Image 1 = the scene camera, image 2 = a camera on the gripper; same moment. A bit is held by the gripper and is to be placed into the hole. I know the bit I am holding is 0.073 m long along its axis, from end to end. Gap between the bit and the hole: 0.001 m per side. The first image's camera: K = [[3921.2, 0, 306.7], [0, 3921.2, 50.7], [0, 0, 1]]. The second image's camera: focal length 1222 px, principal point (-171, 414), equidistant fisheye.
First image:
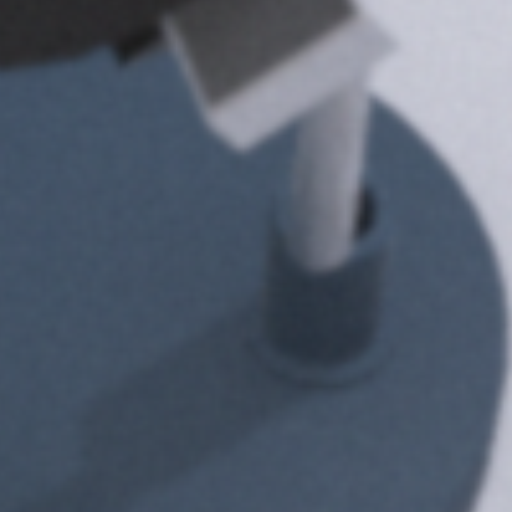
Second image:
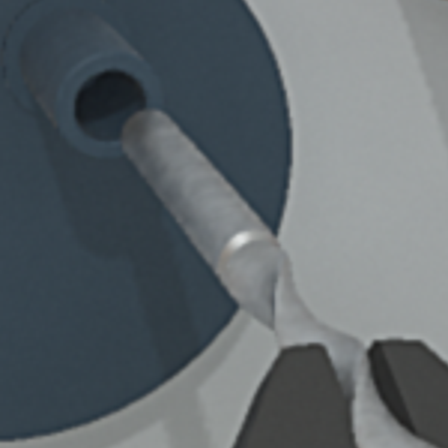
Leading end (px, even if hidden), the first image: (317, 247)
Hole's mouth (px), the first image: (333, 208)
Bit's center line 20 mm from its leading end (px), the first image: (332, 126)
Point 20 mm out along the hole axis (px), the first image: (348, 86)
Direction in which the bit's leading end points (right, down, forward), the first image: [-0.07, 0.61, 0.79]
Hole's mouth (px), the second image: (111, 107)
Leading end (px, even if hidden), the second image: (146, 134)
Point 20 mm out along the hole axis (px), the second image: (167, 176)
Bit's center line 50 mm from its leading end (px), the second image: (331, 367)
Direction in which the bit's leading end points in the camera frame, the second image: [-0.06, -0.54, 0.84]
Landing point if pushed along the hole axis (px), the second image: (145, 134)
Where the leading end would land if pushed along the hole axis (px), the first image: (317, 248)

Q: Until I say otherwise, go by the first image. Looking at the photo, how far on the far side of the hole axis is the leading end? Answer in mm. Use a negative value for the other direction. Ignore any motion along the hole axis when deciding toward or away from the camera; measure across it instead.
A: -5.1

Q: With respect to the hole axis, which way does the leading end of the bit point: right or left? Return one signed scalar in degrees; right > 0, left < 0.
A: 0

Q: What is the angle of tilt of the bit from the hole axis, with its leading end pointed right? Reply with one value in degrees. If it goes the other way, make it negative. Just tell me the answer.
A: 0

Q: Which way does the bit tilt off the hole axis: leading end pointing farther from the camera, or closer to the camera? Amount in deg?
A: 0°

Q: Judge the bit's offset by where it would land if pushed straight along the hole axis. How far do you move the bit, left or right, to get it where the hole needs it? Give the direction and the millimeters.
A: 1.1 mm right

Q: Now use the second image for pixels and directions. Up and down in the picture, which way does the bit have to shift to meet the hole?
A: Up

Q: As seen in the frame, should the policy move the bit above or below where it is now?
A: Above
